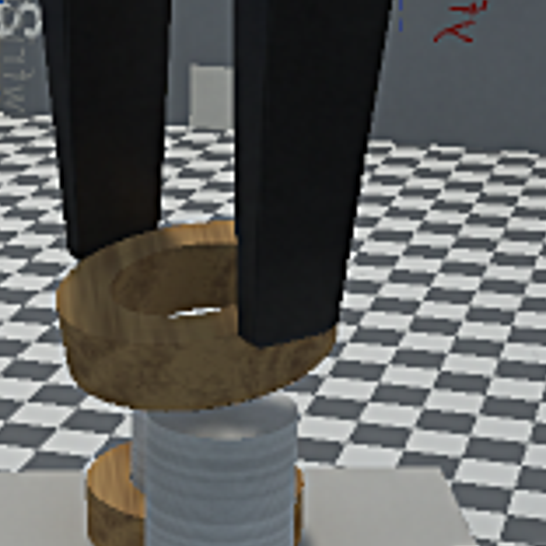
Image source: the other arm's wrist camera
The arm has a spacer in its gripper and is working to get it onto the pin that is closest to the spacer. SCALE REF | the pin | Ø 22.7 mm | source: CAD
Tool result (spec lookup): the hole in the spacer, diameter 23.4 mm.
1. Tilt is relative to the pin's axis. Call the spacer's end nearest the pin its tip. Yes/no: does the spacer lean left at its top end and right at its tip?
yes
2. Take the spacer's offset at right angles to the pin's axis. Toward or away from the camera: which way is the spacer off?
Toward the camera
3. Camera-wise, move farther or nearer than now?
Farther
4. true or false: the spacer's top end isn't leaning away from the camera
true
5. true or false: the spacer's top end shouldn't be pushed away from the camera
false
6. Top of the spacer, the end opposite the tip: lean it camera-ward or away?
Away
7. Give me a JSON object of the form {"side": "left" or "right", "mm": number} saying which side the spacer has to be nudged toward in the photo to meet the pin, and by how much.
{"side": "right", "mm": 3}
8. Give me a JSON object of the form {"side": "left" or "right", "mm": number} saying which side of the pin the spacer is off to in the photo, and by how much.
{"side": "left", "mm": 3}
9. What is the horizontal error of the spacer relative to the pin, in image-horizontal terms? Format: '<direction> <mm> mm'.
left 3 mm
